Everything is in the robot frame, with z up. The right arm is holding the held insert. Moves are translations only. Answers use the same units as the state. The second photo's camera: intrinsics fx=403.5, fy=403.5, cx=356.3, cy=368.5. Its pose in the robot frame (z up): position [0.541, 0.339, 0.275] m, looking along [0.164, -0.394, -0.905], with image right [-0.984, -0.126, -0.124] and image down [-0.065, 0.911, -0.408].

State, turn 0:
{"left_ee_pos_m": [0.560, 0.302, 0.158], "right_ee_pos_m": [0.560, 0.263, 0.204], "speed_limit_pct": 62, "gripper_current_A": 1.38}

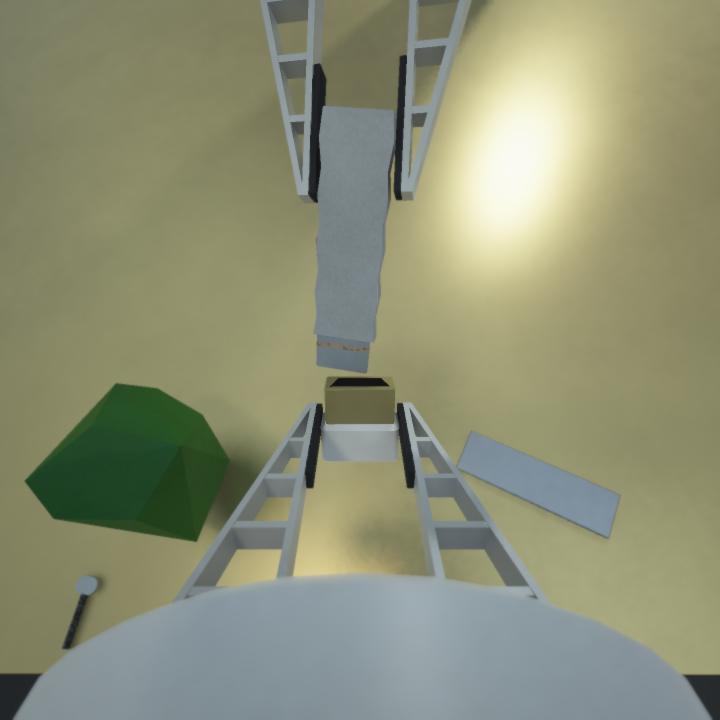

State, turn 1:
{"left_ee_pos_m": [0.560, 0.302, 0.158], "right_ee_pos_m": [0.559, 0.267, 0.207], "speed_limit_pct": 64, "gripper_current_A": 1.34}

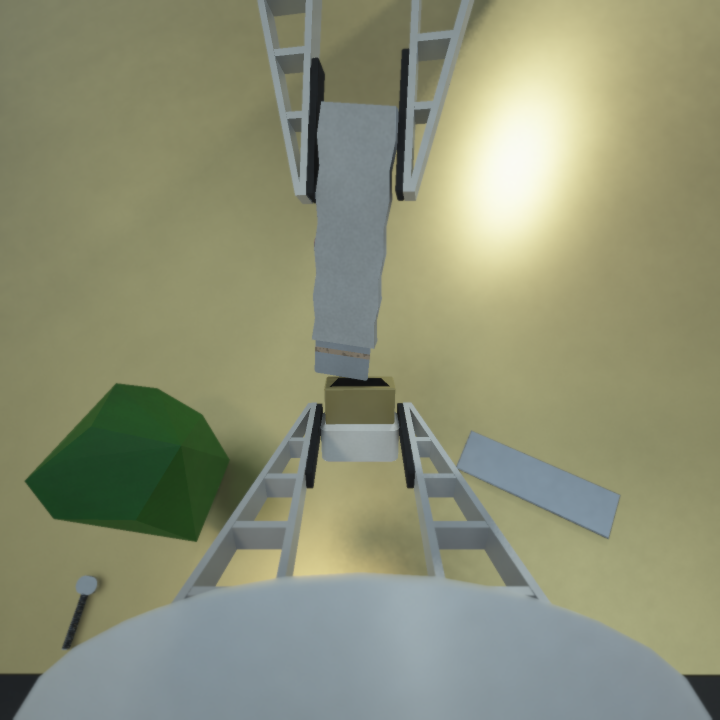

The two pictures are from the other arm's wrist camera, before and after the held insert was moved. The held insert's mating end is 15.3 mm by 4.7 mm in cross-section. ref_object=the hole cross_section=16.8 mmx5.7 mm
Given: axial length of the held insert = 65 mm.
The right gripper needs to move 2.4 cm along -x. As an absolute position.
[0.535, 0.267, 0.207]
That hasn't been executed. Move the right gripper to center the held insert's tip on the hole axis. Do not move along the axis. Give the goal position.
[0.554, 0.268, 0.208]
